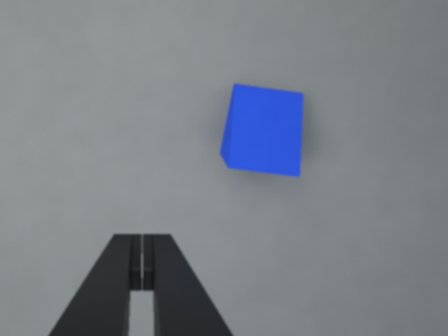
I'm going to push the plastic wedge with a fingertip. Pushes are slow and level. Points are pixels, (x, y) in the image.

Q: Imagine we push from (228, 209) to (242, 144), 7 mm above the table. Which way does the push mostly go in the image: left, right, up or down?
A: up

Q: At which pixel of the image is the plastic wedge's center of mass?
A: (261, 137)

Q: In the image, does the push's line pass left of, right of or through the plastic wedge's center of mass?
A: Left of it

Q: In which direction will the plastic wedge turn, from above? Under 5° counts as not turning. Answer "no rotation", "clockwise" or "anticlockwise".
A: clockwise
